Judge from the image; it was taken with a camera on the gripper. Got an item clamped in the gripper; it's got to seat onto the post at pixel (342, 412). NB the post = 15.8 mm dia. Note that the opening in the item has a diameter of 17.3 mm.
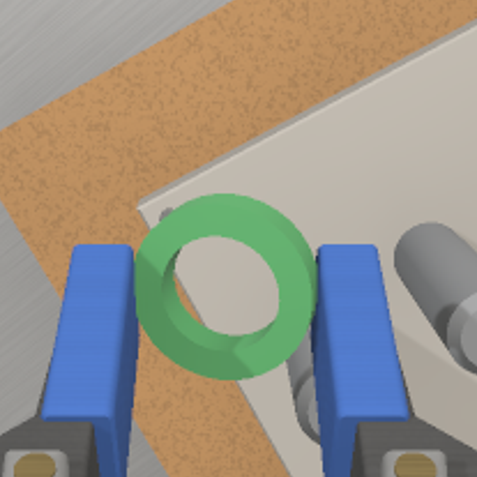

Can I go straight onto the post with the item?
Not yet. Swing the item's tail end 16° right, pivoting on its leading end. Move the item 13.2 mm right and 31.8 mm to the far side. Then guide it straight on.

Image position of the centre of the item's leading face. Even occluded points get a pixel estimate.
[230, 280]

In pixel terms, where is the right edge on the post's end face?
[375, 405]

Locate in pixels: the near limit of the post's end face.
[336, 381]

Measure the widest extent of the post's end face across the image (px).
68

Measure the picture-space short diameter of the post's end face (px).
62

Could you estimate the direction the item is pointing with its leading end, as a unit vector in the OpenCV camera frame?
[0.25, -0.35, 0.90]

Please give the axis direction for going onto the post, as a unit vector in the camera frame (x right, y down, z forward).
[-0.01, -0.29, 0.96]

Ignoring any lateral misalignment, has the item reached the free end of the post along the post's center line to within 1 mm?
No

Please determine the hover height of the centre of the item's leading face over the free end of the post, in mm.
17.3

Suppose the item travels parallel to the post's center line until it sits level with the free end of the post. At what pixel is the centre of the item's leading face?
[229, 252]

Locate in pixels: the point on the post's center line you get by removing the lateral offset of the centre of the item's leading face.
[355, 456]
